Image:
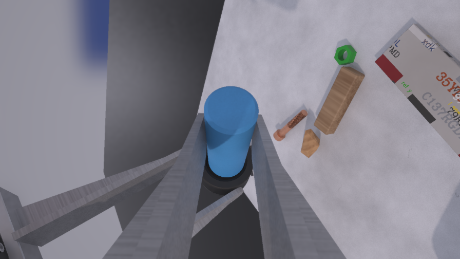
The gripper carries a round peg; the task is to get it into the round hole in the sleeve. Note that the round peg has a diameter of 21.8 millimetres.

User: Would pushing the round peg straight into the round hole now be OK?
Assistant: Yes. It's lined up and straight, so guide it straight in.
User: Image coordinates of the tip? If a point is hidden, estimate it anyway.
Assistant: [226, 160]
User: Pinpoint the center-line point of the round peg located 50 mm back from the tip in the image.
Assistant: [229, 125]
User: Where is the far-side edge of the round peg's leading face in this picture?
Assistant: [227, 145]
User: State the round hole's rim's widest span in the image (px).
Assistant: 39 px
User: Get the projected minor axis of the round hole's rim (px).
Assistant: 38 px
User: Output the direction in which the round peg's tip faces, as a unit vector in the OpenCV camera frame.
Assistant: [-0.04, 0.41, 0.91]
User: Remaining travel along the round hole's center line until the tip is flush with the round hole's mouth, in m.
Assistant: 0.0005 m
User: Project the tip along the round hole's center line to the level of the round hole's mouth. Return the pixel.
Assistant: [226, 160]
